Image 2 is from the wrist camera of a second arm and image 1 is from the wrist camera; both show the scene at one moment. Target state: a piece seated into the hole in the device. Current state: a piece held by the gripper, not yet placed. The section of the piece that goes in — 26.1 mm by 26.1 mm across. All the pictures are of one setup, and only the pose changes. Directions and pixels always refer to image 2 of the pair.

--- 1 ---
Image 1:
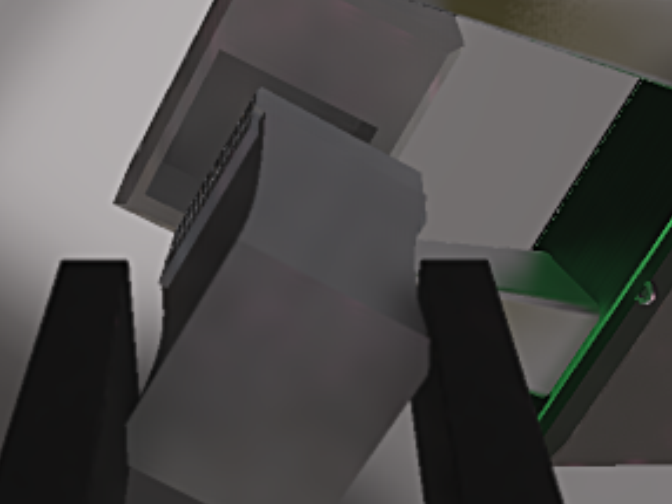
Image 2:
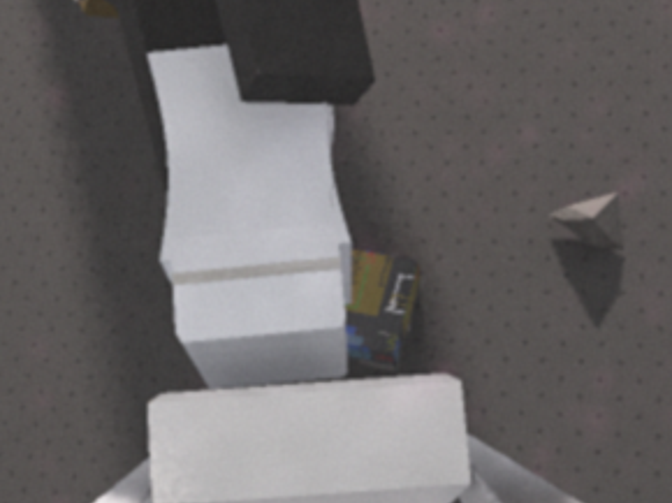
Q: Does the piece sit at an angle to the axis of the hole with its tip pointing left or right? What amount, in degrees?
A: Right, 1 degree
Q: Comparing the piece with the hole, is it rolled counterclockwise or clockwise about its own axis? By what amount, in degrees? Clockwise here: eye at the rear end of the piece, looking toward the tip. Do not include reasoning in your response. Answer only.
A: Clockwise, 2 degrees
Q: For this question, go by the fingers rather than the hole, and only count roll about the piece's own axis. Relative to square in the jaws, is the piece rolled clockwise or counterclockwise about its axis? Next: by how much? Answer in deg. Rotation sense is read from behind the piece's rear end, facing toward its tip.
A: Clockwise, 29 degrees
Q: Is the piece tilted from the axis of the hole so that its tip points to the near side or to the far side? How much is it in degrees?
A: Near side, 1 degree
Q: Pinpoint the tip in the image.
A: (270, 361)
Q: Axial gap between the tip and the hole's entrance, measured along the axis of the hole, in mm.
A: 7 mm

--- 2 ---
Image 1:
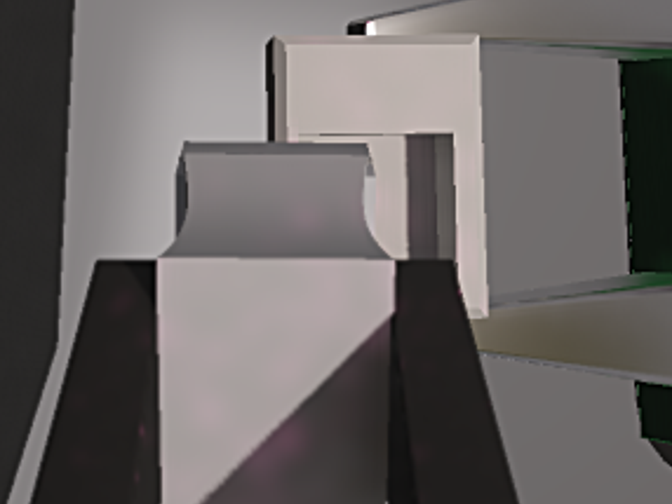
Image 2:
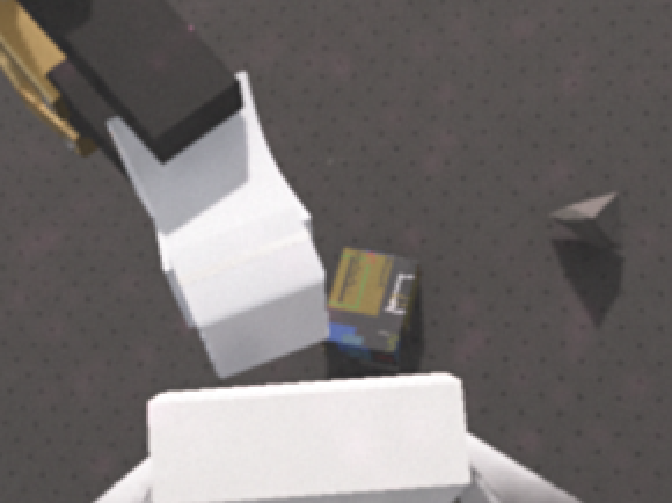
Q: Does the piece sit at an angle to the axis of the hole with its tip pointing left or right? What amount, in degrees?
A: Right, 17 degrees
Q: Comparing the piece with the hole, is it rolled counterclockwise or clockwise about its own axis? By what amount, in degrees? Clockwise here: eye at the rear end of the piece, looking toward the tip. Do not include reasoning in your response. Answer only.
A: Clockwise, 1 degree
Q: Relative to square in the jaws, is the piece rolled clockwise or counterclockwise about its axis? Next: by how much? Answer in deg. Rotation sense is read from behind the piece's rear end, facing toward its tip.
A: Clockwise, 1 degree
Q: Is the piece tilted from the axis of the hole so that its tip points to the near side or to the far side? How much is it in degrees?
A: Near side, 7 degrees
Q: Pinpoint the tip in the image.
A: (269, 333)
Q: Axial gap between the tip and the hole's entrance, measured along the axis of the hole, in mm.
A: 22 mm

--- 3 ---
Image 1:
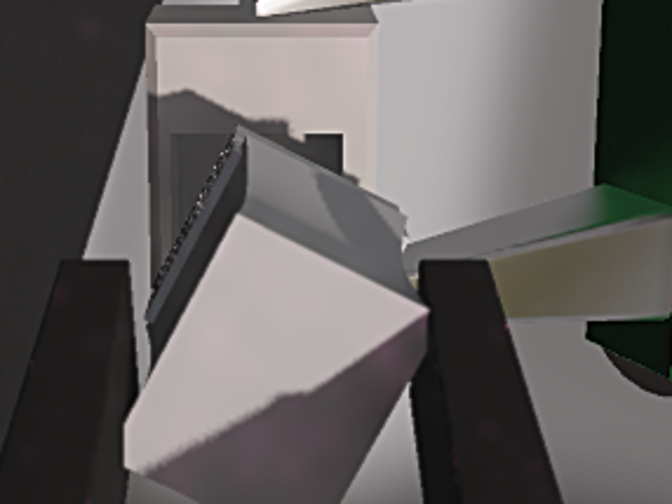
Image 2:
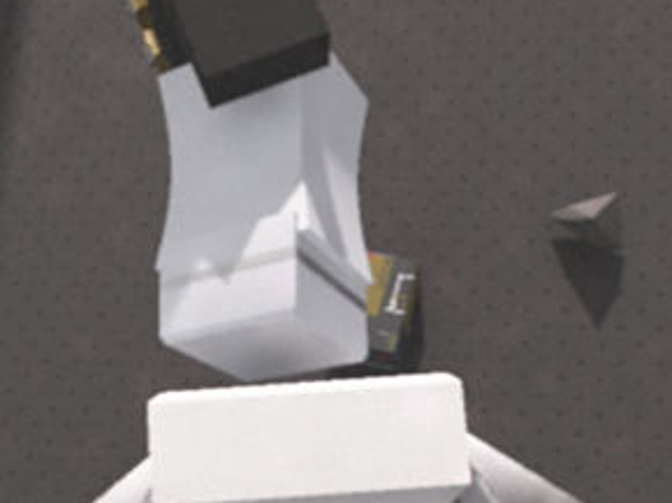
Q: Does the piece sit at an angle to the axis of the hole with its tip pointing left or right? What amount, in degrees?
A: Left, 3 degrees
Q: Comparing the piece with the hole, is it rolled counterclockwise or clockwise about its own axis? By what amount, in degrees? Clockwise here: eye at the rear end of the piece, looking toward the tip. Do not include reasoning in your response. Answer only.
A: Clockwise, 27 degrees
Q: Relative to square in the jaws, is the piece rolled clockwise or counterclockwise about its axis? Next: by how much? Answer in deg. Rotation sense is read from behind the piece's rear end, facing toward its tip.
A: Clockwise, 27 degrees
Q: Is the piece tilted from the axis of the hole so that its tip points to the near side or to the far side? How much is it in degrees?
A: 0 degrees
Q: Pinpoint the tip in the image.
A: (267, 352)
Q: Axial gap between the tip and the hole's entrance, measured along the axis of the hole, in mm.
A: 10 mm
